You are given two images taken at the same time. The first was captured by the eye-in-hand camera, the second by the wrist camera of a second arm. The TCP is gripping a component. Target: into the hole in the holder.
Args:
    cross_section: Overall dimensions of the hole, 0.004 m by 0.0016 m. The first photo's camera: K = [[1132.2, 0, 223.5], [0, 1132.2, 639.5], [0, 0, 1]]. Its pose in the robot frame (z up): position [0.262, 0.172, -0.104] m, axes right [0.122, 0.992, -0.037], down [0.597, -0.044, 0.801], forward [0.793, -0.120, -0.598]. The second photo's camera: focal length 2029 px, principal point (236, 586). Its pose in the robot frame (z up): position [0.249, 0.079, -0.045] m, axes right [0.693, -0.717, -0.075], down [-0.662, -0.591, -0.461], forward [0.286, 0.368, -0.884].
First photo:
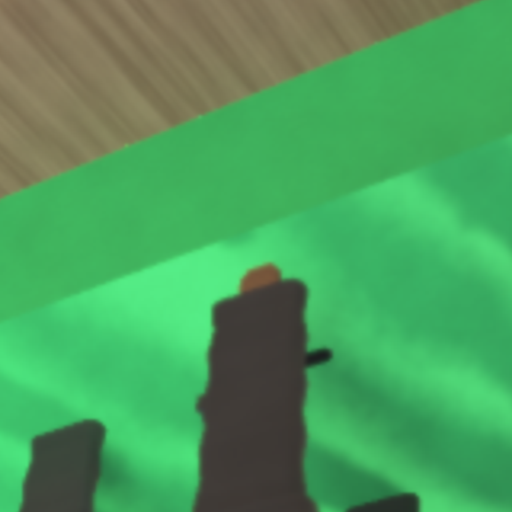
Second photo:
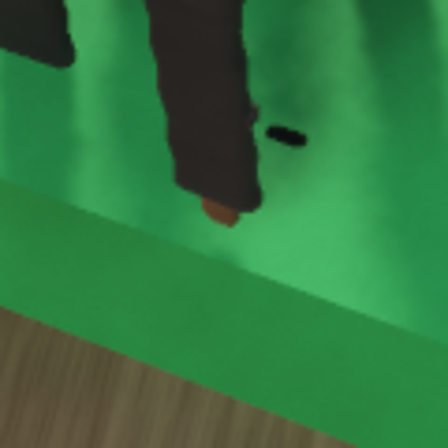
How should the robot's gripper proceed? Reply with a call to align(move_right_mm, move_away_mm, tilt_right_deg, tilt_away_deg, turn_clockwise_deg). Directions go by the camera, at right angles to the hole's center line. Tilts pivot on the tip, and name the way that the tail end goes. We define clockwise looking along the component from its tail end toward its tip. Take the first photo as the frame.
align(4.6, 11.5, 1, 1, -2)
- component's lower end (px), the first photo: (260, 270)
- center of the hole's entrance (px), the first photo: (311, 359)
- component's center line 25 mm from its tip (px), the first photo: (250, 475)
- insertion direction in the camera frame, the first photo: [0.04, -0.80, 0.60]
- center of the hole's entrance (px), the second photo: (286, 136)
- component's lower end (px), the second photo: (222, 219)
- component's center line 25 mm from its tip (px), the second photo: (194, 23)
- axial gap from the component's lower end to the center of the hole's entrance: 0.25 cm
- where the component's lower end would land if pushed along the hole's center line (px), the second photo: (225, 236)
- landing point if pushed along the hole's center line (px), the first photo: (261, 253)
